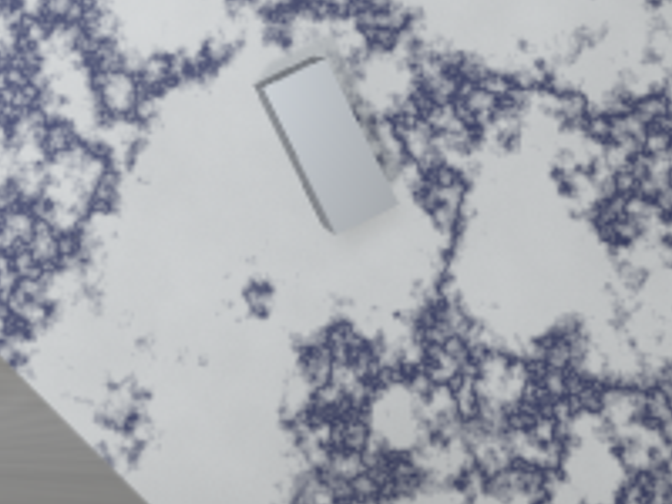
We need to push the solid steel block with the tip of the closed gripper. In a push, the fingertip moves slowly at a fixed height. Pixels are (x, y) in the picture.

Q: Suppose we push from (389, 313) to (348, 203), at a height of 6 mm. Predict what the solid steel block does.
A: It slides along with almost no turn.
